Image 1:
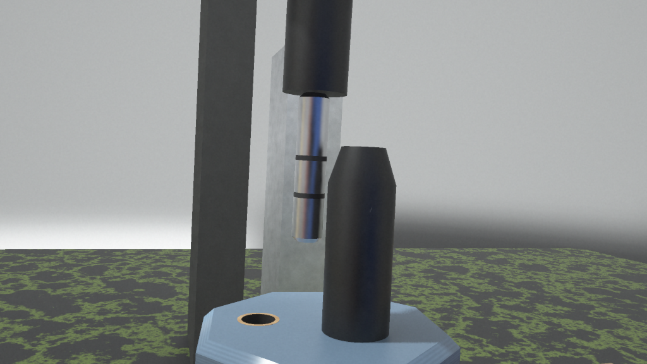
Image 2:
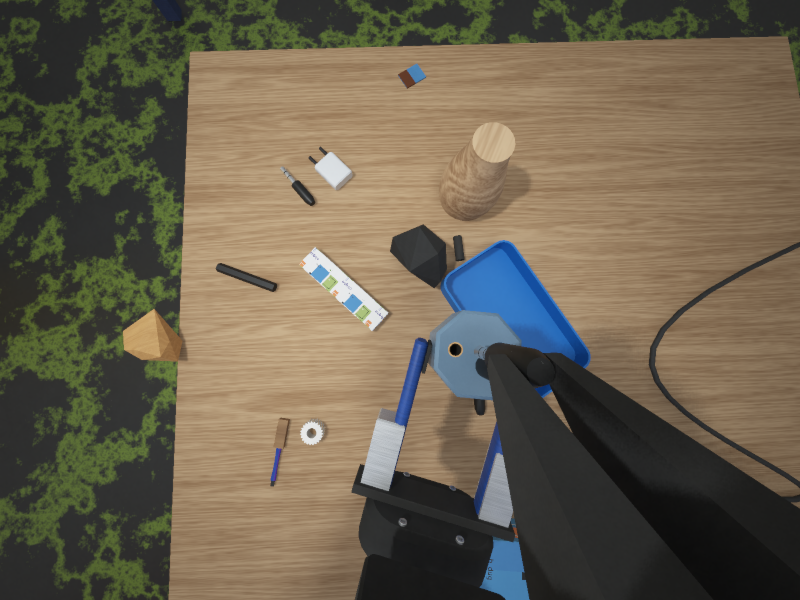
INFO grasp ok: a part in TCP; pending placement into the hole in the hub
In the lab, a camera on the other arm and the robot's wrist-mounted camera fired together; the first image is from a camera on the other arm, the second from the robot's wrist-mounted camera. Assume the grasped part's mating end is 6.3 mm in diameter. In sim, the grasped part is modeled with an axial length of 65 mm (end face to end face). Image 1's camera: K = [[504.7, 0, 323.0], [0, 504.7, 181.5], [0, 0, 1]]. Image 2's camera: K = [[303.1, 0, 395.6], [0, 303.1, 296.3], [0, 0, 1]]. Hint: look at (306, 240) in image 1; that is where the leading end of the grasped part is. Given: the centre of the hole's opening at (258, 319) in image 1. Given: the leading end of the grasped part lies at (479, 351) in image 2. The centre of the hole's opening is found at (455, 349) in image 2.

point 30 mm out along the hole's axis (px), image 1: (264, 171)
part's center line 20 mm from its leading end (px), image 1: (312, 143)
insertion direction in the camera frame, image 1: [-0.04, 1.00, 0.04]
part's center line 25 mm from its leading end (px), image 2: (495, 357)
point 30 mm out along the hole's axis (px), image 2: (467, 353)
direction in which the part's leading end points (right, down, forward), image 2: [-0.01, 0.09, 1.00]
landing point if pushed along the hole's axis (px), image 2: (471, 349)
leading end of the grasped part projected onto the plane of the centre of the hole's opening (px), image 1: (303, 317)
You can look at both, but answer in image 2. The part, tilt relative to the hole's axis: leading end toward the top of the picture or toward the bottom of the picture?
up
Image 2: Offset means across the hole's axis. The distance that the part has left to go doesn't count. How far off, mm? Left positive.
-9.3 mm
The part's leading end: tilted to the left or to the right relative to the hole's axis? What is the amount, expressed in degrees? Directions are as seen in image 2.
0 deg
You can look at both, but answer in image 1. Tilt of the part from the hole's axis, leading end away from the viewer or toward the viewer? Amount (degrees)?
1 deg away
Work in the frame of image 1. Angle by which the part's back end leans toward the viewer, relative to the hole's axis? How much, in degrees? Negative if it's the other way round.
1
